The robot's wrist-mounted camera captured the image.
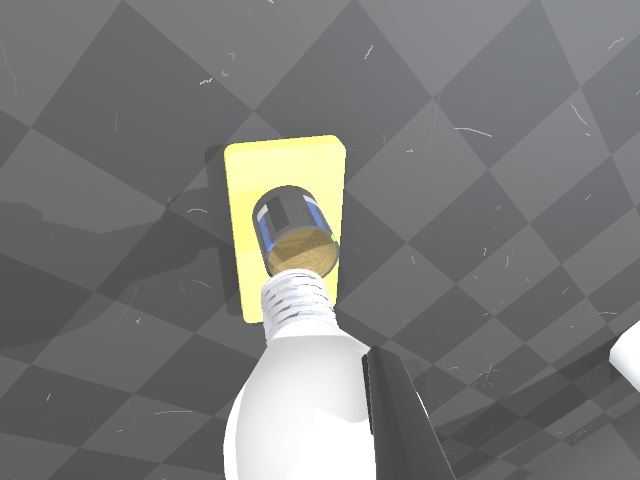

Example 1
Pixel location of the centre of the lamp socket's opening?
(303, 258)
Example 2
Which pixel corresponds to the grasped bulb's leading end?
(292, 291)
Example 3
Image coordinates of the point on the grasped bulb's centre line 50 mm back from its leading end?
(321, 412)
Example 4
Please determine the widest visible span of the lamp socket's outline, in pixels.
70 px
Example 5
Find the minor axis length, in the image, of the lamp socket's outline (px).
53 px
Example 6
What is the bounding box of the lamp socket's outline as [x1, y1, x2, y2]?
[268, 228, 336, 284]
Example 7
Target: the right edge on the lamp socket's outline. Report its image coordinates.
(335, 245)
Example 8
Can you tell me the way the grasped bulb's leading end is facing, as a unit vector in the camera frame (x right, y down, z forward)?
[-0.21, -0.62, 0.75]
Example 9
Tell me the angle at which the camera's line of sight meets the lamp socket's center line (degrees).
41 deg
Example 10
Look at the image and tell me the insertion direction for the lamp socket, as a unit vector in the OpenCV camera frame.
[-0.27, -0.57, 0.77]
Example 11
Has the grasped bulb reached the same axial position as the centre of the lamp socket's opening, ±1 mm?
no
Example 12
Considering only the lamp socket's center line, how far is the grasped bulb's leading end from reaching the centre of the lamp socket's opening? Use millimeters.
7.6 mm
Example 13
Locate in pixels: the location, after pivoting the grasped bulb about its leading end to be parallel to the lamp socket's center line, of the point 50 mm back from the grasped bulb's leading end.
(331, 405)
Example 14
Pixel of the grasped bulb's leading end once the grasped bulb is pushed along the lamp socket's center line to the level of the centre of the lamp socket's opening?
(288, 278)
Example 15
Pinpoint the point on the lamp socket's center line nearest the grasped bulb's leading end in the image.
(307, 270)
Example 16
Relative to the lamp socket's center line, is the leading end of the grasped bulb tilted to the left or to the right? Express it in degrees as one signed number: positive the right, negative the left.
4
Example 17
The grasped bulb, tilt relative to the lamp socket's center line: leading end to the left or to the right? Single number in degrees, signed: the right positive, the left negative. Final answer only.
4
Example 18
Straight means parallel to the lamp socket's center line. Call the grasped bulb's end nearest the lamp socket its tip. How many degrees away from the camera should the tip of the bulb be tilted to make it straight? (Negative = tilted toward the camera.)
2°
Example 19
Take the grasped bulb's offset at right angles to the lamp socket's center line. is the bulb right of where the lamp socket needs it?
no
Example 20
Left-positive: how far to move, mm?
-8.1 mm
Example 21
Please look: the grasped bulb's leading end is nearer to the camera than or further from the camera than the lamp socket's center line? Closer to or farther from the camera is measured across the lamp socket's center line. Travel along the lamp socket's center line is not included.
further
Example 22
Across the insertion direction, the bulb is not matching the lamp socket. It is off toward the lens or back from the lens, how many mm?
Back from the lens, 7.5 mm.
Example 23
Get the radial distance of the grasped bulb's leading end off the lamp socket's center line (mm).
11.0 mm
